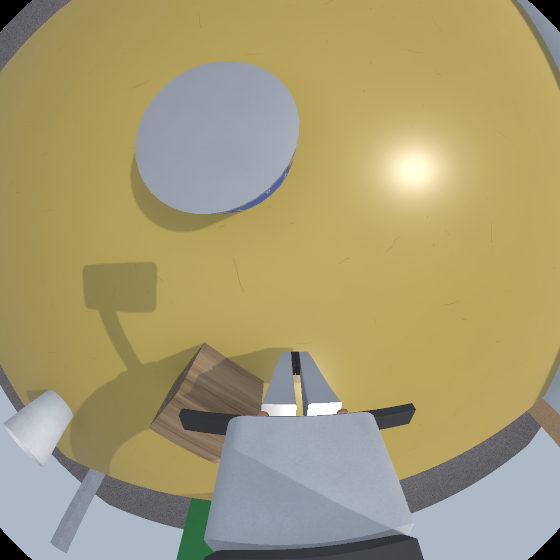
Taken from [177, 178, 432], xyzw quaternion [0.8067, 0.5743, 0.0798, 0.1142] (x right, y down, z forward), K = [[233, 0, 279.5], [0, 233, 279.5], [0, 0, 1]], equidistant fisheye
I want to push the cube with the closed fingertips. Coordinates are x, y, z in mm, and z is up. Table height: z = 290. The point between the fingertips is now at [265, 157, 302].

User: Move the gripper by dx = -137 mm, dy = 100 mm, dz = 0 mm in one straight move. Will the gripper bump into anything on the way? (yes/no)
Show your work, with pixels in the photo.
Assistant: Path of the gripper's tip: [294, 355] to [378, 106]
Height above the table: 12 mm to 12 mm
Nothing is in the way.
Answer: no
